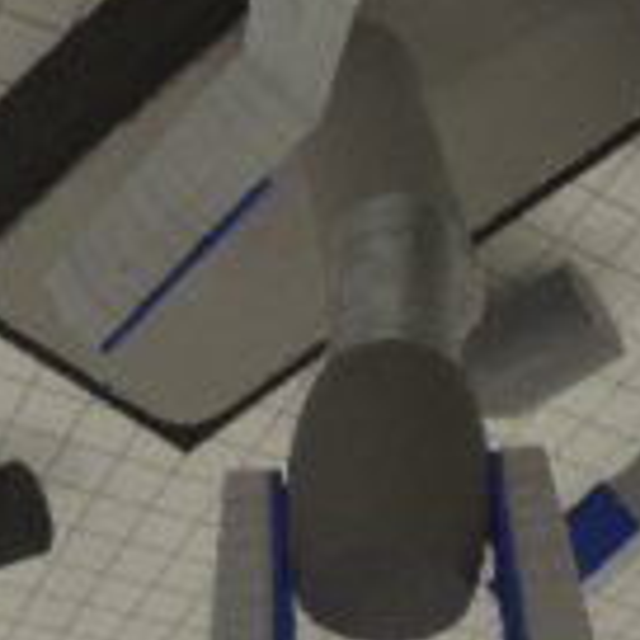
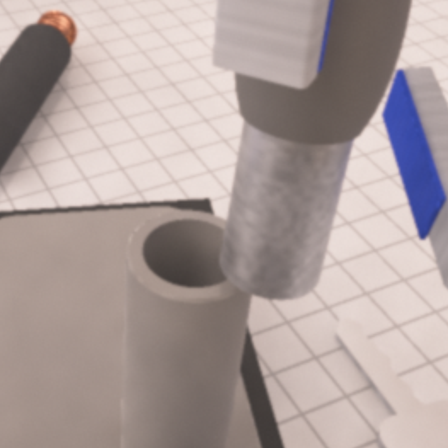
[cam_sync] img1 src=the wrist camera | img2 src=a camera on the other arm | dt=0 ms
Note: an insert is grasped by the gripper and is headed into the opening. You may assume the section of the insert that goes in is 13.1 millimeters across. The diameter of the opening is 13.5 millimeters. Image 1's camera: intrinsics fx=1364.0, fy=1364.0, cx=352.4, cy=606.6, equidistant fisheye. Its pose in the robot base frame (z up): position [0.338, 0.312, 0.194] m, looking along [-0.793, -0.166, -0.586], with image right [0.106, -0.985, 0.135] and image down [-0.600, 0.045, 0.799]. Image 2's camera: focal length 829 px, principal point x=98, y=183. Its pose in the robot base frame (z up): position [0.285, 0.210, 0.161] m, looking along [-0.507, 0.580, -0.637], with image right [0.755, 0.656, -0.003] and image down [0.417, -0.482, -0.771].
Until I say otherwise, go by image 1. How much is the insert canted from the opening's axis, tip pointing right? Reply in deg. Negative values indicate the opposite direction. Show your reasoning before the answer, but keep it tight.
Tip at x=398, y=238
30 mm back along its center line: x=389, y=456
If it were straight, that would be at x=451, y=446
The difference has a component of 62.8 px left
At about 11.17 px/mm, that's 62.8 / 11.17 = 5.6 mm
Its tail end leans asin(5.6 / 30) = 11° that way, so its tip points right
=> 11
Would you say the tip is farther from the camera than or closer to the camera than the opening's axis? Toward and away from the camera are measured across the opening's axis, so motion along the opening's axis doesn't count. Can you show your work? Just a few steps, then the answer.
Image 1: tip at x=398, y=238, opening at x=407, y=306
Image 2: tip at x=268, y=271, opening at x=191, y=252
Let g be the gap along the axis, d the offset away from image 1's camera, and s the offset to the right in image 1
s ≈ 0.9 mm
In image 1 it looks -7.2 mm out along the axis: 0.67 g + 0.74 d = -7.2
In image 2 it looks 10.3 mm across the axis (right is positive): -0.97 d - 0.24 s = 10.3
Solving: g = 1.2 mm, d = -10.8 mm
=> Closer
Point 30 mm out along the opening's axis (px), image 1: x=457, y=511
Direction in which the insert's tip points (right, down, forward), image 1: [0.05, -0.83, 0.56]
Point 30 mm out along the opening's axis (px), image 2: x=209, y=63
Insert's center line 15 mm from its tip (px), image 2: x=289, y=171
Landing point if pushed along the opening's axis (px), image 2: x=267, y=277
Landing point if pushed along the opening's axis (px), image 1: x=396, y=231
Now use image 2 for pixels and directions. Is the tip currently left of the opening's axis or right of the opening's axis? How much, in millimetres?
10.5 mm right
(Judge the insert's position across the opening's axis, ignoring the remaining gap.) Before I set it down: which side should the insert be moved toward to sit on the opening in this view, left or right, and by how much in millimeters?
Left, 10.5 millimeters
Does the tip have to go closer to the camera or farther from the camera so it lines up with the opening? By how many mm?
2.8 mm farther
